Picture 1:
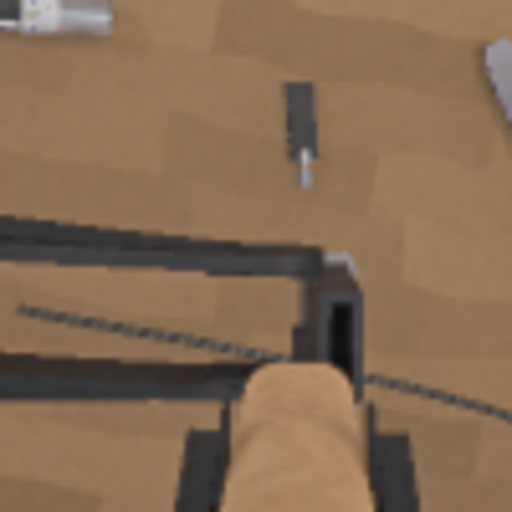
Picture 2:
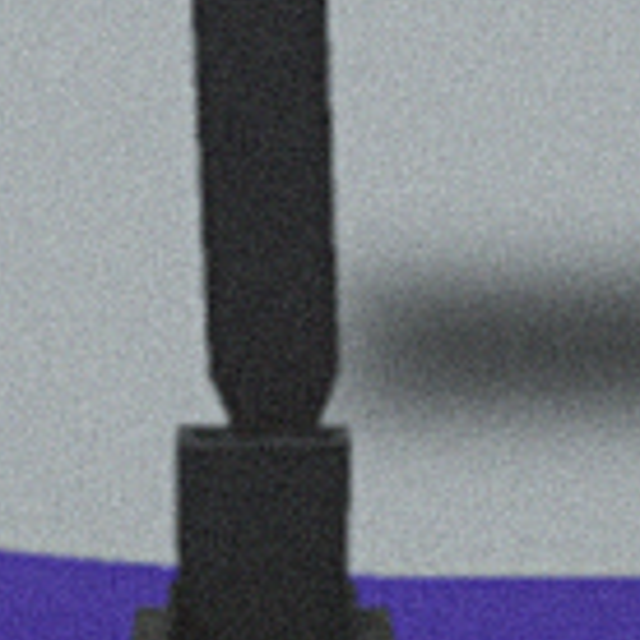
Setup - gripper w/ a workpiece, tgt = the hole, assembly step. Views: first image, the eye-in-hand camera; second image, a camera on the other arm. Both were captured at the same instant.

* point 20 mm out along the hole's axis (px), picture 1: (349, 371)
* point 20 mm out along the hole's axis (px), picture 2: (262, 262)
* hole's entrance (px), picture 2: (262, 434)
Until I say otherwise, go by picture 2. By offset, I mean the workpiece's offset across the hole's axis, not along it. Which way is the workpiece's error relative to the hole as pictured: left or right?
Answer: Right
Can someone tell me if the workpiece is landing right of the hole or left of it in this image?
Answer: It's landing right of it.
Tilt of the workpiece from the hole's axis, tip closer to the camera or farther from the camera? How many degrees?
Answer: farther, 3°
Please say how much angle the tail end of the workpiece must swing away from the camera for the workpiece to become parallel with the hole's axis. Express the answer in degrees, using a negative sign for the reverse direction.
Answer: 3
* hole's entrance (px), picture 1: (340, 348)
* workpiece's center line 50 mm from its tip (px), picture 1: (298, 412)
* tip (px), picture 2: (276, 438)
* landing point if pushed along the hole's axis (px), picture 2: (276, 454)
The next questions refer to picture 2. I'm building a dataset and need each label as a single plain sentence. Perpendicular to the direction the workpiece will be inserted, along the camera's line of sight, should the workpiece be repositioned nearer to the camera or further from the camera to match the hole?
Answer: It should be repositioned further from the camera.
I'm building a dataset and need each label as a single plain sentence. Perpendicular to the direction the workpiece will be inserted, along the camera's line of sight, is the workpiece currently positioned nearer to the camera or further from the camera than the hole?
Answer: It is positioned nearer to the camera.
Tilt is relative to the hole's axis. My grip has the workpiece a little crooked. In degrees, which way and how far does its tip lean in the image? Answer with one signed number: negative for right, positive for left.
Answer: -2°
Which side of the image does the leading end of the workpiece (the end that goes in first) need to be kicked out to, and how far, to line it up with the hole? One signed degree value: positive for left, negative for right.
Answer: 2°
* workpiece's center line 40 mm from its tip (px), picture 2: (262, 71)
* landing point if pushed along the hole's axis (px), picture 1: (298, 356)
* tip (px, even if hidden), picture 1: (299, 358)
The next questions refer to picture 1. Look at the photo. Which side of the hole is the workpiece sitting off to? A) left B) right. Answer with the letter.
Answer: A
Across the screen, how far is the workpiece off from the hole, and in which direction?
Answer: 7.0 mm to the left
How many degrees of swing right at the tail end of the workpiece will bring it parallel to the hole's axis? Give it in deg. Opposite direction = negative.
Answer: 3
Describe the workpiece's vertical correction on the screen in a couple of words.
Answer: Move it up
